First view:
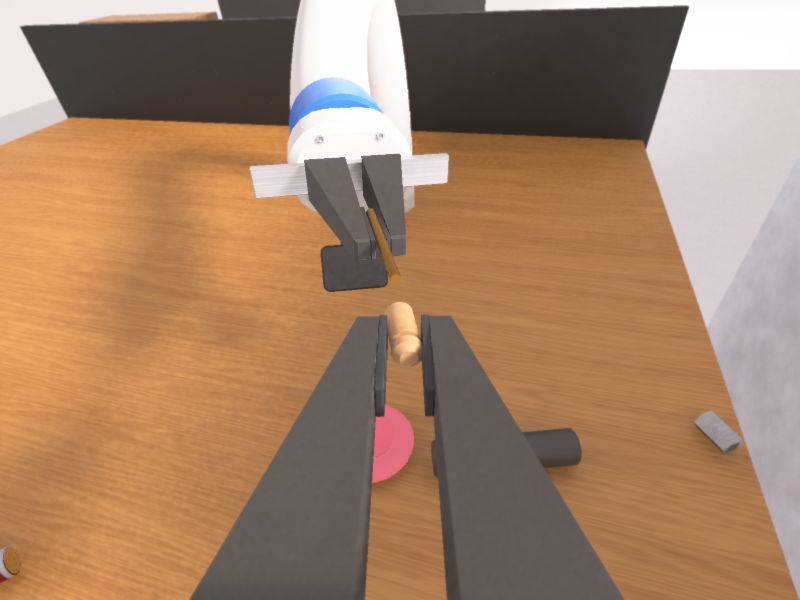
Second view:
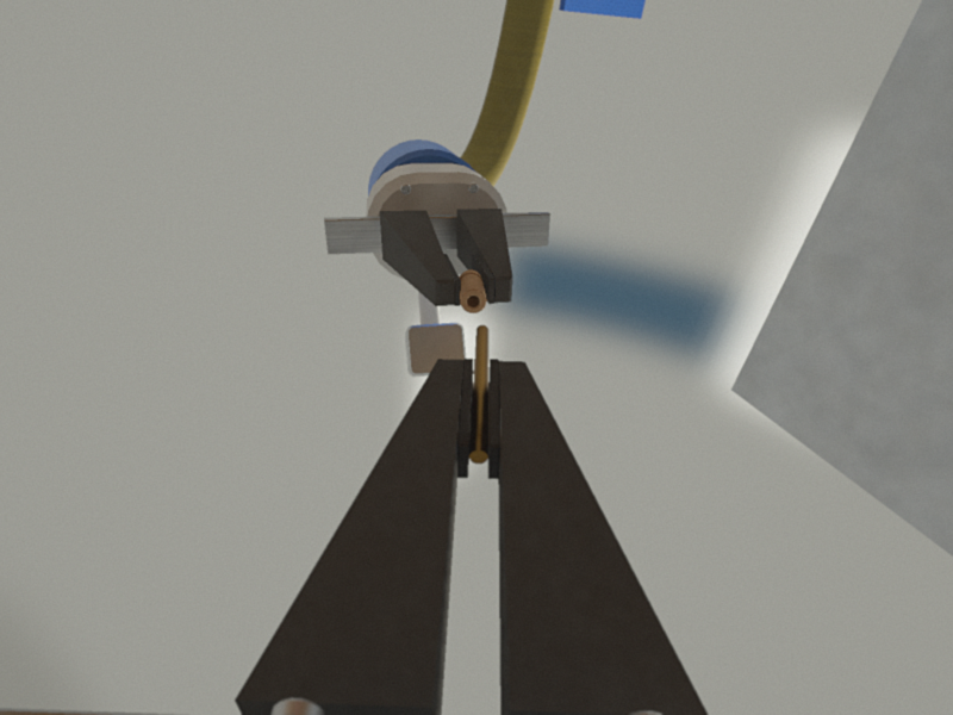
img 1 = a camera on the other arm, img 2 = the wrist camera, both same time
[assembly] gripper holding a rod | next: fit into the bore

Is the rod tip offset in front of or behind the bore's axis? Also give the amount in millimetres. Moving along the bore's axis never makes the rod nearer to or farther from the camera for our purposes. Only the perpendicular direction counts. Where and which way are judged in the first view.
In front, 1.5 mm
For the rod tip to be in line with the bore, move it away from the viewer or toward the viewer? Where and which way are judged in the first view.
Away
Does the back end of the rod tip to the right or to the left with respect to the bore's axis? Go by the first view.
Left
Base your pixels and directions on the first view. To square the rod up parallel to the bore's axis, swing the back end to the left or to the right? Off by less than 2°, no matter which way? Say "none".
Right
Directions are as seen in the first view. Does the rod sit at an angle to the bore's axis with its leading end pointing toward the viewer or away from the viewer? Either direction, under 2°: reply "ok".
Away
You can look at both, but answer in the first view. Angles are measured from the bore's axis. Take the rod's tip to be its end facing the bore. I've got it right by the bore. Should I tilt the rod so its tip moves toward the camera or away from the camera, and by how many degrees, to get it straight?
Tip toward the camera, 6°
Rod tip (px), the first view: (395, 279)
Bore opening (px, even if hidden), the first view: (398, 313)
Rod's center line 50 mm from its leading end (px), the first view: (373, 220)
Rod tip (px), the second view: (482, 330)
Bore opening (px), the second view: (473, 302)
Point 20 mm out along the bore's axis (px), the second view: (477, 324)
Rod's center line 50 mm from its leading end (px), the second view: (479, 433)
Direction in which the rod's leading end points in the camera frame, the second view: [0.02, -0.54, 0.84]
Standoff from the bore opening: 20.4 mm
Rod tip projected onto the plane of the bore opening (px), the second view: (478, 306)
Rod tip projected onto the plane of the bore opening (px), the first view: (403, 308)
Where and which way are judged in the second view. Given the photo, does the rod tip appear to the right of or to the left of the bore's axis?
Right
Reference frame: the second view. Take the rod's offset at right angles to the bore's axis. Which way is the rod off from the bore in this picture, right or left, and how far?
Right, 1.3 mm
